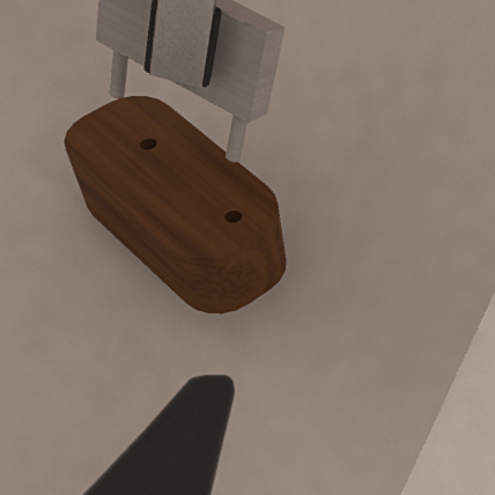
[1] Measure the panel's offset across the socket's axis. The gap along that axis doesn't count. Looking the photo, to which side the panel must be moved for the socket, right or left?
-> Right

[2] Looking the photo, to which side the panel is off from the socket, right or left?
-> Left

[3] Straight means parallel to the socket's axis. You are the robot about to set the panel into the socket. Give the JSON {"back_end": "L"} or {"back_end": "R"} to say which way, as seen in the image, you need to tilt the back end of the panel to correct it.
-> {"back_end": "L"}

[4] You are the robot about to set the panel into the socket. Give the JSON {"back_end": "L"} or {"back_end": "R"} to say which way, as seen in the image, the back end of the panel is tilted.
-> {"back_end": "R"}

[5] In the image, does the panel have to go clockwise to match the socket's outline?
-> Yes.

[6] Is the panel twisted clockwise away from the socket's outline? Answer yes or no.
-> No

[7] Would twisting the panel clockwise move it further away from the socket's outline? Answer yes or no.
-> No

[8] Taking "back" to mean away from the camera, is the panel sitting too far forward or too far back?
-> too far back

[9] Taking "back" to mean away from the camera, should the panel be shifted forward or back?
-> forward

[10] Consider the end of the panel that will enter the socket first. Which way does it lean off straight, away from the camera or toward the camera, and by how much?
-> Toward the camera, 10°

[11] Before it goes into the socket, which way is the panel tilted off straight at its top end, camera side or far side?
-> Far side

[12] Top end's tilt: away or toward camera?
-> away

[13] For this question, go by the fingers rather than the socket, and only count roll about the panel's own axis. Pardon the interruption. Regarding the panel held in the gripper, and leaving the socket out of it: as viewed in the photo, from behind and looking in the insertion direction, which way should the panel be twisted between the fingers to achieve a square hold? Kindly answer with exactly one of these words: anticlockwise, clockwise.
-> anticlockwise

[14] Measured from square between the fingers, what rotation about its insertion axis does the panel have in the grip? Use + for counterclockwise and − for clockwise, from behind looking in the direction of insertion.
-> -30°
